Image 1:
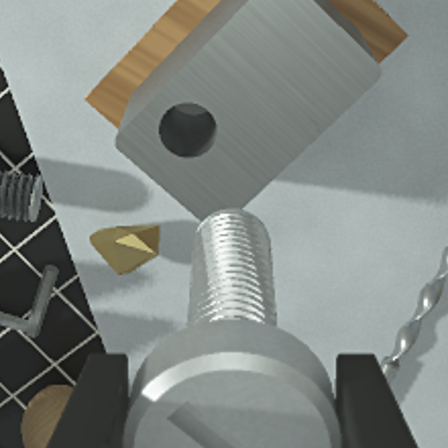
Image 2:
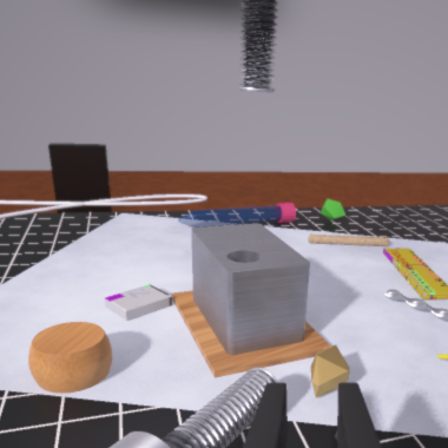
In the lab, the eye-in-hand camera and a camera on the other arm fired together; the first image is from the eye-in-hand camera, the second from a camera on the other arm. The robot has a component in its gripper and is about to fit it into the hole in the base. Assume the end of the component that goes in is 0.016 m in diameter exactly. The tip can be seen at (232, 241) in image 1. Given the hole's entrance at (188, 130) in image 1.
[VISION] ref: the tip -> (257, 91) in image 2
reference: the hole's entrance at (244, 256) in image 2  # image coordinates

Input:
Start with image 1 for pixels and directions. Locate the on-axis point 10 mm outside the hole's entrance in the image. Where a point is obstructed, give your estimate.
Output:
(186, 142)
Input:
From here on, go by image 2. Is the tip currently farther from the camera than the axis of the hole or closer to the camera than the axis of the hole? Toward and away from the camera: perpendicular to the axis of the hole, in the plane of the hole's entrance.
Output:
farther
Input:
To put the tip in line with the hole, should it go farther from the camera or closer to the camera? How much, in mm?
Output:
11.7 mm closer
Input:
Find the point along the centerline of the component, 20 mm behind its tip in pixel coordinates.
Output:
(258, 40)
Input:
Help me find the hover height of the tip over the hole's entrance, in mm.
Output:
73.7
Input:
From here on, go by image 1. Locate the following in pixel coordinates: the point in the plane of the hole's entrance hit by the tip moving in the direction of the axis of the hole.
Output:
(232, 126)
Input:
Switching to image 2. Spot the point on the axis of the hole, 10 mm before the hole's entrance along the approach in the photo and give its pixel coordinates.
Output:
(244, 236)
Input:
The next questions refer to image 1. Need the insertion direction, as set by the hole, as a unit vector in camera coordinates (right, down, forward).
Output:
[0.00, -0.36, 0.93]
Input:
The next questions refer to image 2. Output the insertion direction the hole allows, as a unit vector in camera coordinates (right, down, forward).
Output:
[-0.07, 0.92, 0.39]
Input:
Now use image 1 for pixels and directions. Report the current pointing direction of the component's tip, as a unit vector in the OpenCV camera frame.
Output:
[0.00, -0.36, 0.93]
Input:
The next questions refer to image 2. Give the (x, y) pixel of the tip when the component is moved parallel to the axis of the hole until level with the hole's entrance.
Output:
(252, 248)
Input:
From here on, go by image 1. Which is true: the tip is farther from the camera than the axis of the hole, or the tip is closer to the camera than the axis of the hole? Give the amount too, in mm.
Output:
2.2 mm closer
